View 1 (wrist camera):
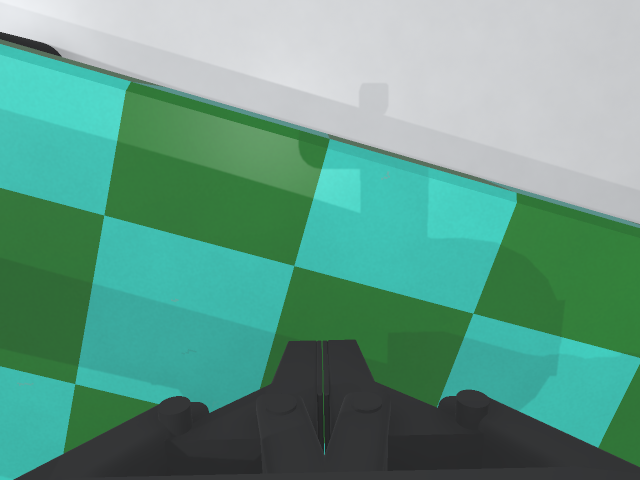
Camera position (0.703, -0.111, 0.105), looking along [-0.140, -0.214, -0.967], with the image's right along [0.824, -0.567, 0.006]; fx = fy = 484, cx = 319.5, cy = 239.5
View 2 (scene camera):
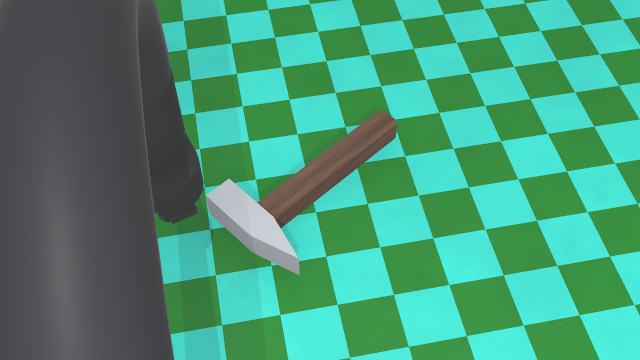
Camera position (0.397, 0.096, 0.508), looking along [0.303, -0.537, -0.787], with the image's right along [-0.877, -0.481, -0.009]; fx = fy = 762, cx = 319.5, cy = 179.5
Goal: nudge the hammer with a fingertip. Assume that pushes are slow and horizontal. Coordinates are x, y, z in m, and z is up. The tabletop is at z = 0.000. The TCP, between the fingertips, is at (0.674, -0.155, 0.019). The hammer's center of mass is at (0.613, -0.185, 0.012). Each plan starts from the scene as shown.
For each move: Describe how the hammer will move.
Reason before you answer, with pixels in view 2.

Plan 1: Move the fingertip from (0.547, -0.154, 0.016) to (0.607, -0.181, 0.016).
Center of mass: (257, 218)
Path: (311, 279) to (261, 222)
Looking along the push, its line passes 0.002 m left of the center of mass.
That leaves almost no lever to turn it.
Answer: It slides along with almost no turn.

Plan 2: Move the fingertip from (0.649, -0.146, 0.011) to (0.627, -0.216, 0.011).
Center of mass: (257, 218)
Path: (192, 237) to (262, 185)
Looking along the push, its line passes 0.023 m left of the center of mass.
Pushing on the left turns it clockwise.
Answer: It slides, and turns clockwise by about 55° (seen from above).

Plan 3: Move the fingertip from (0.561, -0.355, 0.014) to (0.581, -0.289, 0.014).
Center of mass: (257, 218)
Path: (406, 102) to (352, 143)
The line of the push goes through the center of mass.
That leaves almost no lever to turn it.
Answer: It slides along with almost no turn.
